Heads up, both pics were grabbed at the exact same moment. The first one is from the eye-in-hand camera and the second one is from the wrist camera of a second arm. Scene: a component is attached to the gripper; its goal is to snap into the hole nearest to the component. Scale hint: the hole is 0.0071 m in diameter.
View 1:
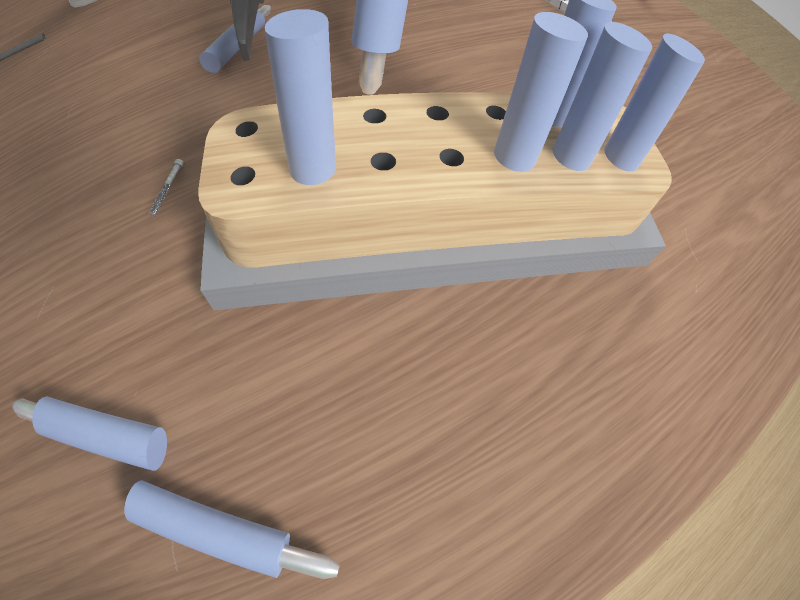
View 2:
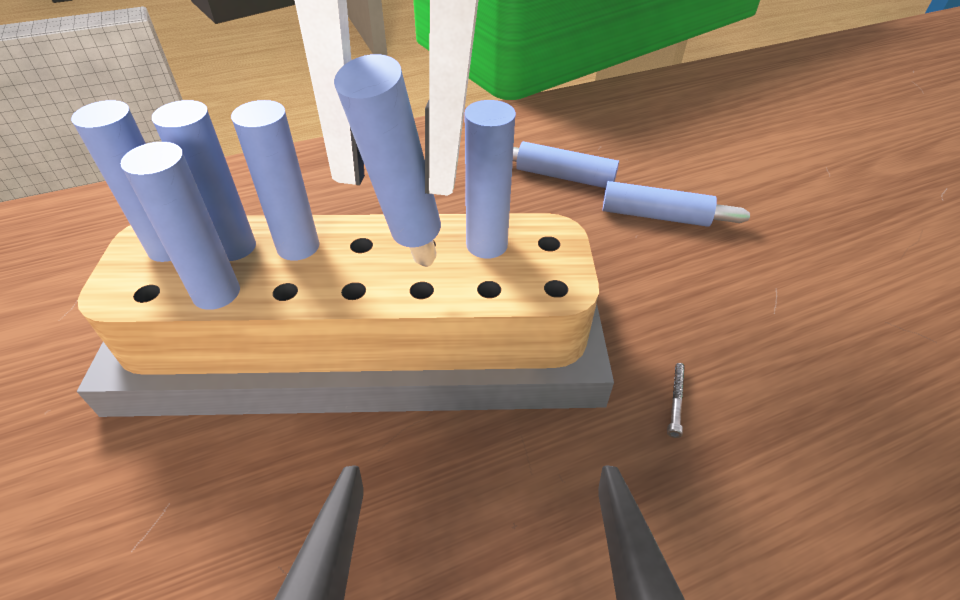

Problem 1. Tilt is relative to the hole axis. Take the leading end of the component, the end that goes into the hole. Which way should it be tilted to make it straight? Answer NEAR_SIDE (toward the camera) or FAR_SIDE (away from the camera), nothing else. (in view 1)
FAR_SIDE
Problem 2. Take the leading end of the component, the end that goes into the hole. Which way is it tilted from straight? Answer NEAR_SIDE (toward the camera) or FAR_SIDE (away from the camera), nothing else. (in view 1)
NEAR_SIDE
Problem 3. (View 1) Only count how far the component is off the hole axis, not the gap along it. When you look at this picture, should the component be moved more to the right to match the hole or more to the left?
right
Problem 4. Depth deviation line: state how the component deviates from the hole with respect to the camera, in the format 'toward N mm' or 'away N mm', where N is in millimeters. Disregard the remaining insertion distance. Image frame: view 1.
toward 1.2 mm
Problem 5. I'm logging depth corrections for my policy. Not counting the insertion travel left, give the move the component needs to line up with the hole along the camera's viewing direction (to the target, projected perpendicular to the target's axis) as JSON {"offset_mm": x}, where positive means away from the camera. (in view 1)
{"offset_mm": 1.2}
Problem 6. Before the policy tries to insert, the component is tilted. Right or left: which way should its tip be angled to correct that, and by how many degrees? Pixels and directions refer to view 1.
Right, 6 degrees
